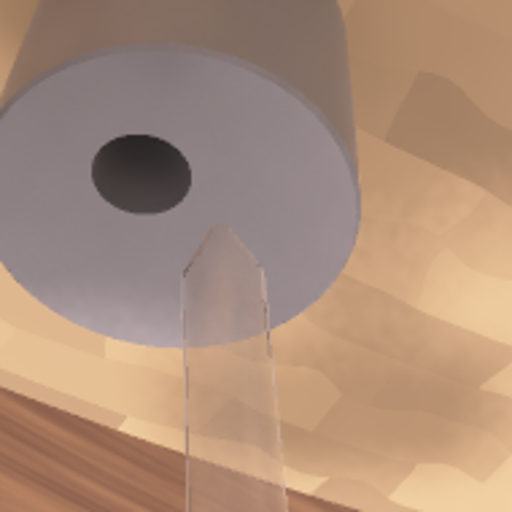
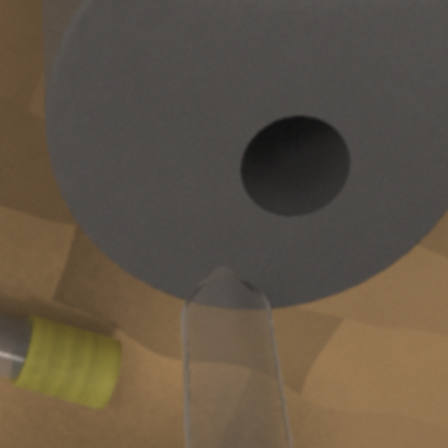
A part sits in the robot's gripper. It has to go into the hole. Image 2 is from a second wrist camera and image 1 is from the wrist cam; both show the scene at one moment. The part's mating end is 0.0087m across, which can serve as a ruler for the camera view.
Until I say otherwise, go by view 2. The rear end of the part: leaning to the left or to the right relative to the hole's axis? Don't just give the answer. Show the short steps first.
Leading end at (222, 276)
20 mm back along its center line: (233, 395)
If it were straight, that would be at (256, 399)
The difference has a component of 19.2 px to the left
At about 11.56 px/mm, that's 19.2 / 11.56 = 1.7 mm
Its rear end leans asin(1.7 / 20) = 5° that way, so its leading end points to the right
=> left

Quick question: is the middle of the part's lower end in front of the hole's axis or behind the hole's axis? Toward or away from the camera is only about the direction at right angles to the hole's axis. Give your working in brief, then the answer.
View 2: leading end at (222, 276), hole at (295, 166)
View 1: leading end at (220, 230), hole at (141, 175)
Let g be the gap along the axis, d the offset away from view 2's camera, and s the offset to the right in view 2
s ≈ -11.4 mm
In view 2 it looks 7.1 mm out along the axis: 0.48 g + 0.87 d + 0.07 s = 7.1
In view 1 it looks 4.4 mm out along the axis: 0.61 g - 0.7 d + 0.37 s = 4.4
Solving: g = 15.0 mm, d = 0.8 mm
=> behind

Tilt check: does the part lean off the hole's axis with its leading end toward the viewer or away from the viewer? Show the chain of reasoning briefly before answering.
Leading end at (222, 276)
20 mm back along its center line: (233, 395)
If it were straight, that would be at (256, 399)
The difference has a component of 11.0 px toward the viewer
At about 9.7 px/mm, that's 11.0 / 9.7 = 1.1 mm
Its rear end leans asin(1.1 / 20) = 3° that way, so its leading end points away from the viewer
=> away

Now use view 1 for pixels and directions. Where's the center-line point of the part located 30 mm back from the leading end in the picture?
(233, 447)

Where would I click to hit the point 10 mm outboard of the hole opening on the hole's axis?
(131, 226)

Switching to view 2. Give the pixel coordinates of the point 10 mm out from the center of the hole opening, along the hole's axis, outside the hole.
(314, 209)

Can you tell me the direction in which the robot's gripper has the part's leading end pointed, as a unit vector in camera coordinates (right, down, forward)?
[0.00, -0.28, 0.96]

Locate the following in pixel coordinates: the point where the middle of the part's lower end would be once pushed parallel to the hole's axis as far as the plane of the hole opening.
(202, 206)

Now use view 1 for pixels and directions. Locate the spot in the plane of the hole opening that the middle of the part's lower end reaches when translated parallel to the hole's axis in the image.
(226, 151)

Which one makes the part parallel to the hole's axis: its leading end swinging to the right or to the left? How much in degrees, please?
right, 6 degrees
